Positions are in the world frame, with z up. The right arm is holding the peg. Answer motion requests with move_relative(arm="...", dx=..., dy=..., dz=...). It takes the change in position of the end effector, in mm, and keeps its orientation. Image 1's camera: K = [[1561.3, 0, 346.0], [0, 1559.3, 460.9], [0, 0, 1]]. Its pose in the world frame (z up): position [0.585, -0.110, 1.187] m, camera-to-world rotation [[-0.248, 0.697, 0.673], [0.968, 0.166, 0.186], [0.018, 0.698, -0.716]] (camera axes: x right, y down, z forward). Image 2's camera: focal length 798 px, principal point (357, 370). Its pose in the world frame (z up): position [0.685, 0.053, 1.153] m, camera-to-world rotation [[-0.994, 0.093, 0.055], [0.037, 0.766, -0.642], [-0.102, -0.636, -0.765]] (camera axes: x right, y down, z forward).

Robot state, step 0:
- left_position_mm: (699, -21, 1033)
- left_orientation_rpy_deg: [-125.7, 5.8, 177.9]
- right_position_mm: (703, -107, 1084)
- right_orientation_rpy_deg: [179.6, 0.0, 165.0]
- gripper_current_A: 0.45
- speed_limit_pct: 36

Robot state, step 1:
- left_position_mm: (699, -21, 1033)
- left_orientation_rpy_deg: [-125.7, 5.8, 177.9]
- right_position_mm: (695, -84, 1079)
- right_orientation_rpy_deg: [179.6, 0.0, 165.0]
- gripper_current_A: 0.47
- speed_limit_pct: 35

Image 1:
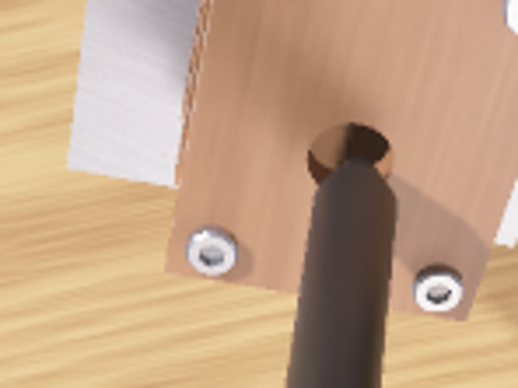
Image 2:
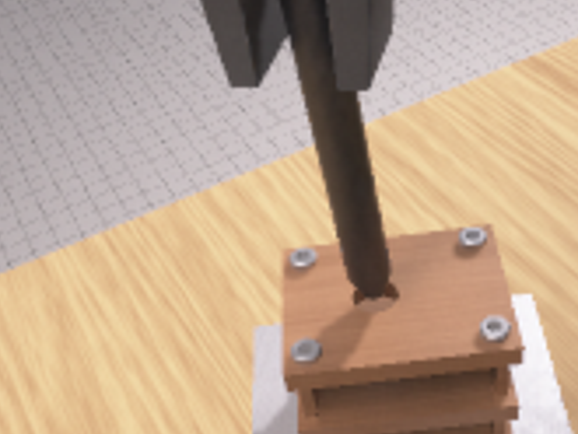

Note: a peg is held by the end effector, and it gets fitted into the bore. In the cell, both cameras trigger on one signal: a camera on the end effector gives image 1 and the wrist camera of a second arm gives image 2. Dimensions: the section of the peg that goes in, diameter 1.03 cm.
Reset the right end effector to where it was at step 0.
move_relative(arm="right", dx=8, dy=-23, dz=5)

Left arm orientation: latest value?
[-125.7, 5.8, 177.9]

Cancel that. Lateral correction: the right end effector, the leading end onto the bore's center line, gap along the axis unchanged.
move_relative(arm="right", dx=0, dy=-1, dz=0)
